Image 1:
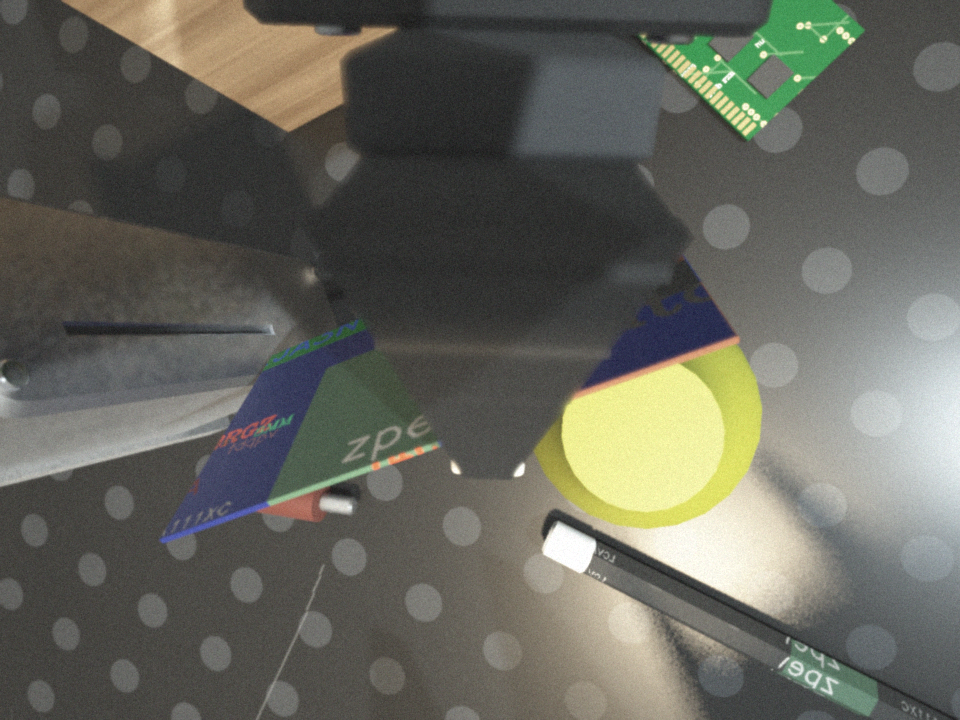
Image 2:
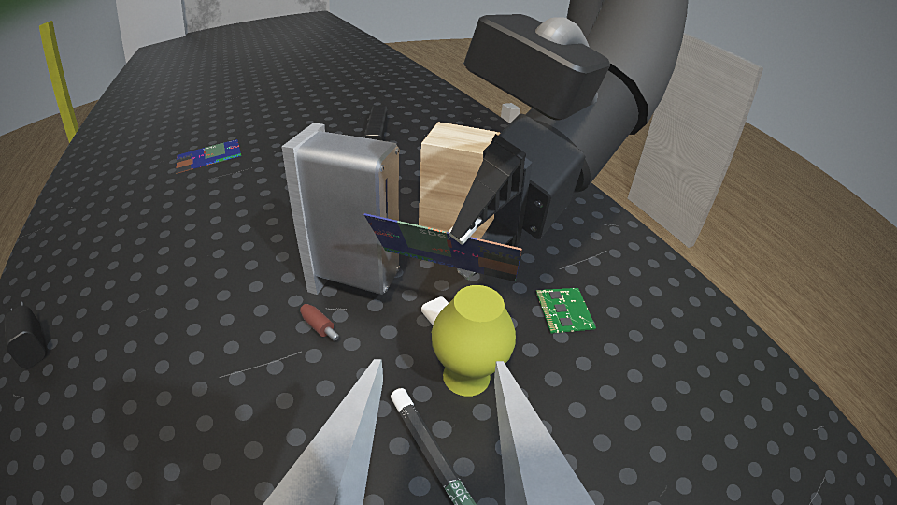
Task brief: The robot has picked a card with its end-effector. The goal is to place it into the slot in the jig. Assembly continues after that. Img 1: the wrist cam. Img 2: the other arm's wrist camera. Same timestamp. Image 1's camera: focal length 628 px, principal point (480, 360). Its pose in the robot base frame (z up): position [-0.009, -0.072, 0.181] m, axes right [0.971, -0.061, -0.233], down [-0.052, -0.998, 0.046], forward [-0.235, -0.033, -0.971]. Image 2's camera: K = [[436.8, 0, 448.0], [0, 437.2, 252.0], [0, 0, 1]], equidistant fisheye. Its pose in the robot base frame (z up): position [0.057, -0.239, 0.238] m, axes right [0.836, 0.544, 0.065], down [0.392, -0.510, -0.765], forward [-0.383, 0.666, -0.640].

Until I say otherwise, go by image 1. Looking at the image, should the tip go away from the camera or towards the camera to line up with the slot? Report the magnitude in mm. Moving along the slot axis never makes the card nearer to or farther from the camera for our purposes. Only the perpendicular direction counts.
Away, 5.1 mm
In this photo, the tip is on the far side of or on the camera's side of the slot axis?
Camera's side
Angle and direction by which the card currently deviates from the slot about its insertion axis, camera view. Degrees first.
30° counterclockwise
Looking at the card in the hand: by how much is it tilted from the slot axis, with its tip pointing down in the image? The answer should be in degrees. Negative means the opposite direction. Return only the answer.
+1
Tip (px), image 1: (227, 431)
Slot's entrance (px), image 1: (192, 329)
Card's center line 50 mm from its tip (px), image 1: (470, 336)
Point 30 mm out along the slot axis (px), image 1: (327, 271)
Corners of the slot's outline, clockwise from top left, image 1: (71, 324), (269, 326), (271, 332), (74, 333)
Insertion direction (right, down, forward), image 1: [-0.91, 0.34, 0.23]
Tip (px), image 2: (375, 233)
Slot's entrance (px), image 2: (387, 216)
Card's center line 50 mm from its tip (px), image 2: (456, 252)
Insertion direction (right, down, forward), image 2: [-0.96, -0.23, 0.18]
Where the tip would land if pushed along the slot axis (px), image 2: (373, 233)
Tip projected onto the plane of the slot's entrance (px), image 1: (222, 433)
